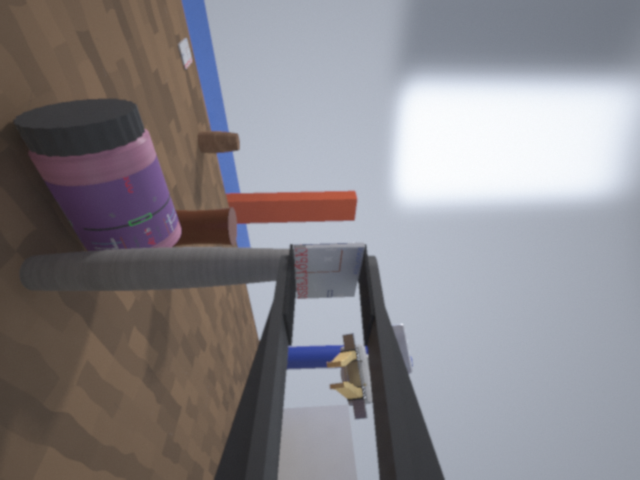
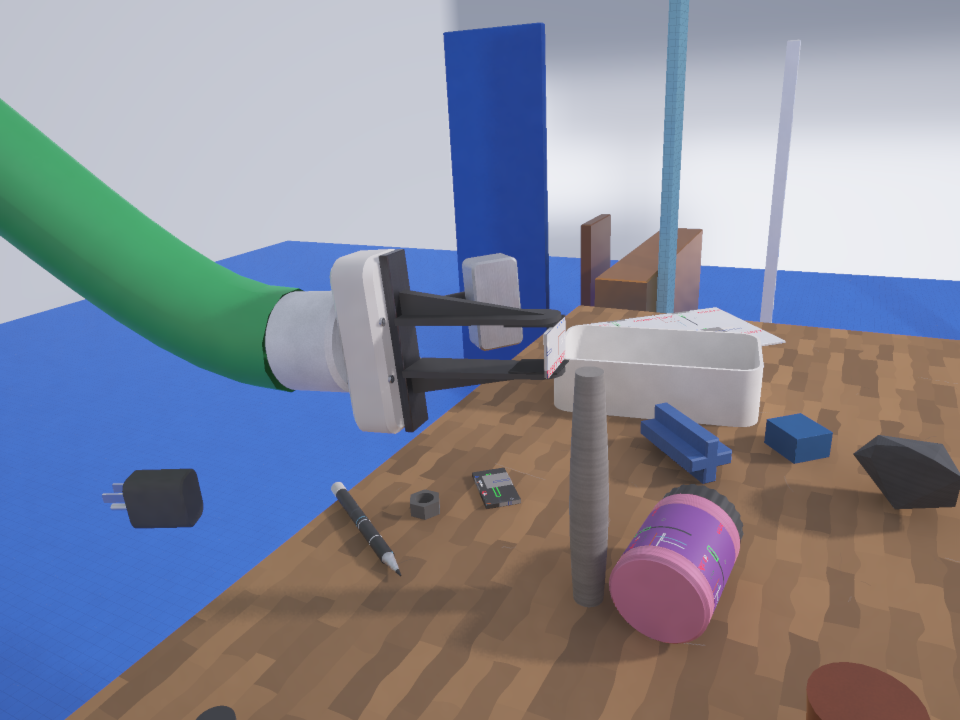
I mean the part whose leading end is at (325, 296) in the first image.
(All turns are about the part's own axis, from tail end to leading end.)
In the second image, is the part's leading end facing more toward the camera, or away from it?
toward
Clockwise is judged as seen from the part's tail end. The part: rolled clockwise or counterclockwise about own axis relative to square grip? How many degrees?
counterclockwise, 4 degrees
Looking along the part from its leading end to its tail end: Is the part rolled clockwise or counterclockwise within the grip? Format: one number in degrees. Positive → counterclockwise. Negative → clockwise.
-4
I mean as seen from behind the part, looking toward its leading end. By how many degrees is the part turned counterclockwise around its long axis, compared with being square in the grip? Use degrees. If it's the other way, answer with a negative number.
4
